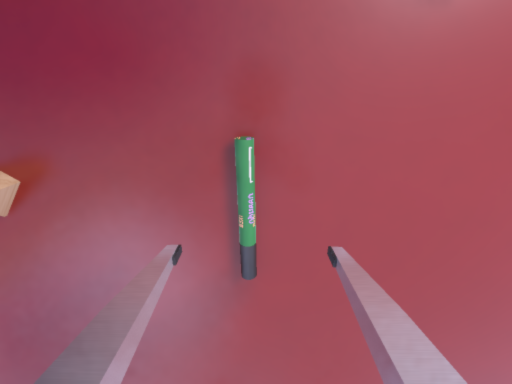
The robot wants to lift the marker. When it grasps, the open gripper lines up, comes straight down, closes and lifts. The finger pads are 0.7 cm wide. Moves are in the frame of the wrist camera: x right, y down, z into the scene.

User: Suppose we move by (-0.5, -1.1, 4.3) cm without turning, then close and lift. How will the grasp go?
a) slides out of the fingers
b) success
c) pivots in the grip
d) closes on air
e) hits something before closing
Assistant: d

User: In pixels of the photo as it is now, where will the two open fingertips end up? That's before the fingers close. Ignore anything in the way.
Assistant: (191, 224) and (306, 225)

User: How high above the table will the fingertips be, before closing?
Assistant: 2.3 cm
